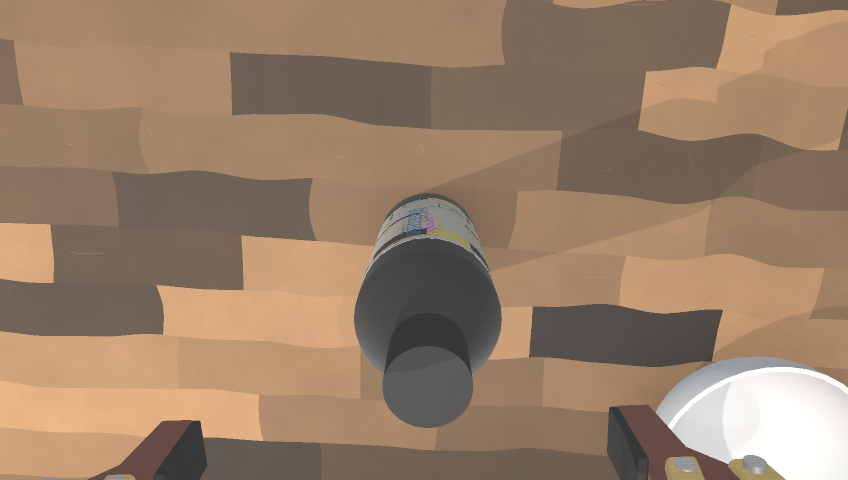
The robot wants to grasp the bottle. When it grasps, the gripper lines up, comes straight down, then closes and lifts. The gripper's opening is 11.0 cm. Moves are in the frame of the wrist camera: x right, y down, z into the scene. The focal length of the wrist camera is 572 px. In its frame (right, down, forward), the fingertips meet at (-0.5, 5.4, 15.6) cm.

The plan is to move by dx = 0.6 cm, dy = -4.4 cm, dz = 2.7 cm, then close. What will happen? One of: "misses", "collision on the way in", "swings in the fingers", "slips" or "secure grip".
misses

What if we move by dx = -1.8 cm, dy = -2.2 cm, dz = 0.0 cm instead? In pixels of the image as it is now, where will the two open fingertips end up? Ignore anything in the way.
(139, 361) and (541, 346)

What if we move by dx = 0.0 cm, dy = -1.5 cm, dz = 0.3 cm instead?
(209, 386) and (603, 372)

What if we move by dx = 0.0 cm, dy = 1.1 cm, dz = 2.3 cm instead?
(232, 450) and (583, 439)

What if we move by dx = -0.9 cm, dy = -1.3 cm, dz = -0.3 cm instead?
(167, 397) and (577, 382)
